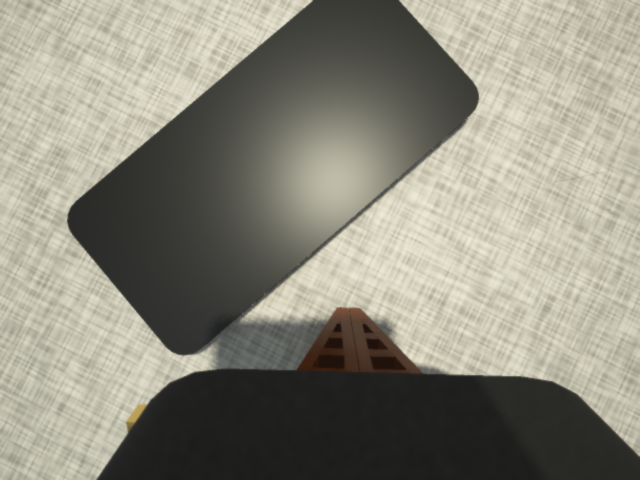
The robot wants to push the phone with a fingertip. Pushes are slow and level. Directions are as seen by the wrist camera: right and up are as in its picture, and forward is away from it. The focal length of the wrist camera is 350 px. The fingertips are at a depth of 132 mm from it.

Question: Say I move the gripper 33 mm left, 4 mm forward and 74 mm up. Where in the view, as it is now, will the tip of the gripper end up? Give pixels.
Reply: [262, 129]

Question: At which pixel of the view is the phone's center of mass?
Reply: [275, 161]

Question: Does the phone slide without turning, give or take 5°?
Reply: Yes

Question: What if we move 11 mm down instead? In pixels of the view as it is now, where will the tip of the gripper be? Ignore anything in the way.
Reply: [347, 352]
